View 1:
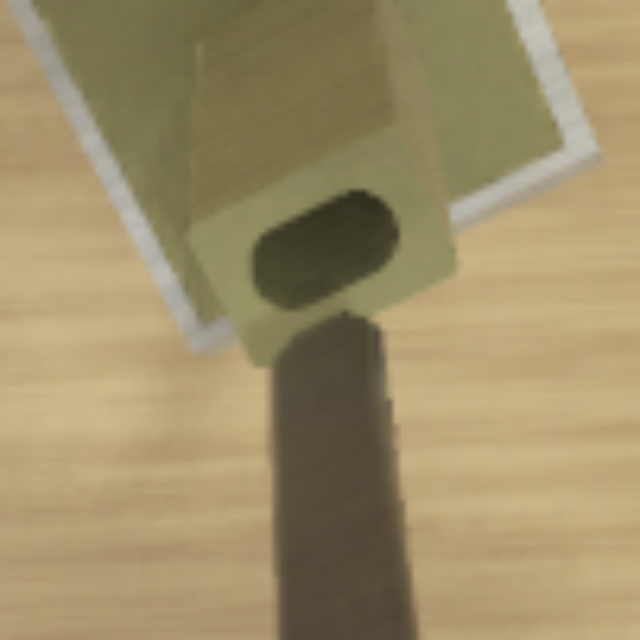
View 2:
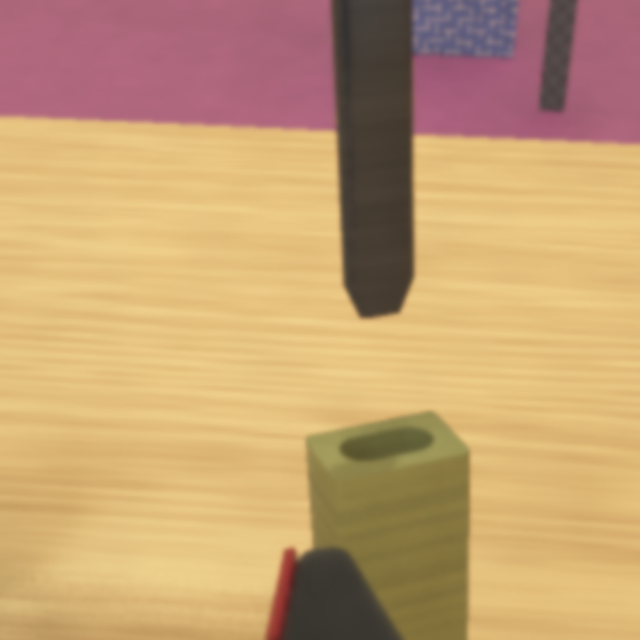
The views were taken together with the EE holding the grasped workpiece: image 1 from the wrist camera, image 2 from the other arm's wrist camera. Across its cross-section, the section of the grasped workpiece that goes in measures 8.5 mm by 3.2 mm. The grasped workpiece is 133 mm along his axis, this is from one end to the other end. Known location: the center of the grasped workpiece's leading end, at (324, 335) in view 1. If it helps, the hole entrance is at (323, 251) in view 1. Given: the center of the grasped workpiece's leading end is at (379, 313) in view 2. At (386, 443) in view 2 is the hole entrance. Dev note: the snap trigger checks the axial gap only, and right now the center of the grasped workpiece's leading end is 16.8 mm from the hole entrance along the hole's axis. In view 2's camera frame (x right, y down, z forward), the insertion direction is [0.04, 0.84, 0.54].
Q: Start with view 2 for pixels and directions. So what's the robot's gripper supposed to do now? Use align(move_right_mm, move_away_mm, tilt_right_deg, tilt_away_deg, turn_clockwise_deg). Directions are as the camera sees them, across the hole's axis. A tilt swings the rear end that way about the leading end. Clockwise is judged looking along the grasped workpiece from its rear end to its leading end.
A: align(0.4, 0.1, 0, 1, 0)
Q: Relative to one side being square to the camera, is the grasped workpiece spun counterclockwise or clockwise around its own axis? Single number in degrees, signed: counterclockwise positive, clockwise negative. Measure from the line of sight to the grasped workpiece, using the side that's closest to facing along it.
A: 20.0
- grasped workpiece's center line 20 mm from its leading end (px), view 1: (332, 453)
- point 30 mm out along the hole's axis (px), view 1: (333, 406)
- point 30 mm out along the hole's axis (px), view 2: (379, 198)
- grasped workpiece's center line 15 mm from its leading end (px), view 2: (376, 182)
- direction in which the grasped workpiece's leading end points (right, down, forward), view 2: [0.03, 0.84, 0.54]
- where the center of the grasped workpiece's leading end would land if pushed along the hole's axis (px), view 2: (383, 444)
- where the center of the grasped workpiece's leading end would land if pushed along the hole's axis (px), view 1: (319, 252)
